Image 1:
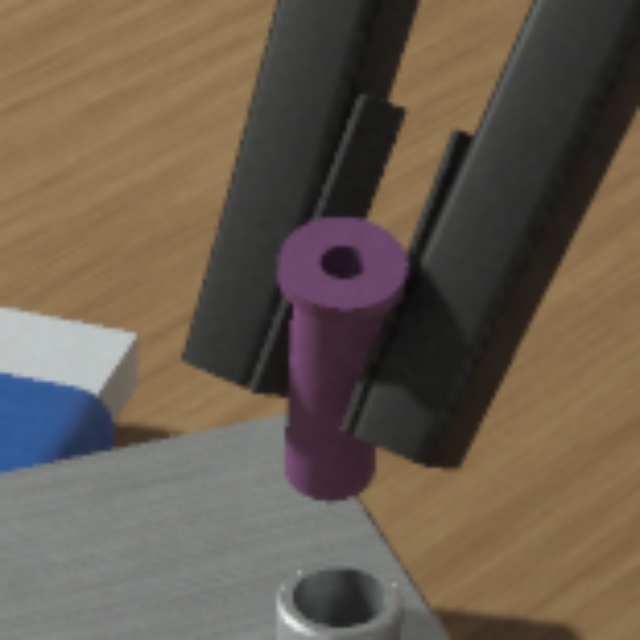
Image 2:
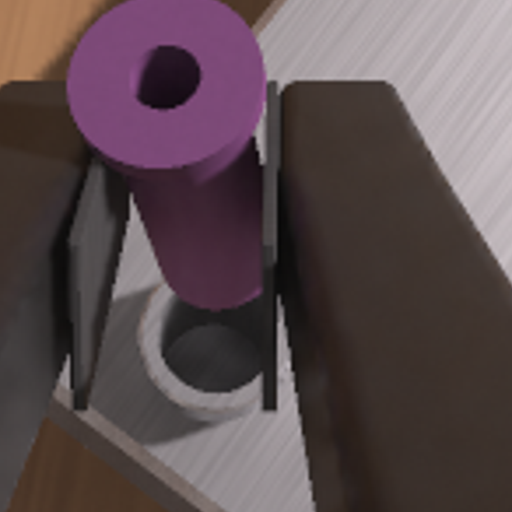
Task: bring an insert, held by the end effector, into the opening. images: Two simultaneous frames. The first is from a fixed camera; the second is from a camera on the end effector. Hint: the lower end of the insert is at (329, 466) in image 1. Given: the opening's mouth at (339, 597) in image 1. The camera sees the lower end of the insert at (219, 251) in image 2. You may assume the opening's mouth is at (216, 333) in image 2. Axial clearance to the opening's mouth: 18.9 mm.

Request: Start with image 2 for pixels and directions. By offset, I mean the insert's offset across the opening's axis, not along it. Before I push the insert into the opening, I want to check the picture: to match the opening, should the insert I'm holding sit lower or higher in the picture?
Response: lower

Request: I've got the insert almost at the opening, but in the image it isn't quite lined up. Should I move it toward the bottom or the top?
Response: bottom

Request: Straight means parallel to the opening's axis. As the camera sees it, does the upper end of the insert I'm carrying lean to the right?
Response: No

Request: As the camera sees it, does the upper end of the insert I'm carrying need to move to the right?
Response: Yes

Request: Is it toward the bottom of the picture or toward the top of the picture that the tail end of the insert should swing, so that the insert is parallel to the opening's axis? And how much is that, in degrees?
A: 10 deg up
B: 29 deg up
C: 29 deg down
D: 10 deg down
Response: D

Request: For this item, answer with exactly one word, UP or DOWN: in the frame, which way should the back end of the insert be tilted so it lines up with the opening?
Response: DOWN
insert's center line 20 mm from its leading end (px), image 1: (338, 332)
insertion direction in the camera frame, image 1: [-0.04, 0.93, 0.36]
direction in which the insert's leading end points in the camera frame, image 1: [-0.07, 0.83, 0.55]
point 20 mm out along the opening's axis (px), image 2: (220, 288)
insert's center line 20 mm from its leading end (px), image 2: (185, 142)
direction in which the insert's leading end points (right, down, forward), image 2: [0.09, 0.52, 0.85]
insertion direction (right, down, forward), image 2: [-0.05, 0.37, 0.93]
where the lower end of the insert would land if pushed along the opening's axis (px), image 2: (215, 297)
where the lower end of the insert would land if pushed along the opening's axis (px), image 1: (325, 613)

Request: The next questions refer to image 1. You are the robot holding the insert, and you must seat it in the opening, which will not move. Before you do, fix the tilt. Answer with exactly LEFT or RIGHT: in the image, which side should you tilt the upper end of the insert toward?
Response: LEFT

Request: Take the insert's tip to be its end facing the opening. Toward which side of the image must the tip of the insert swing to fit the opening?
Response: Right
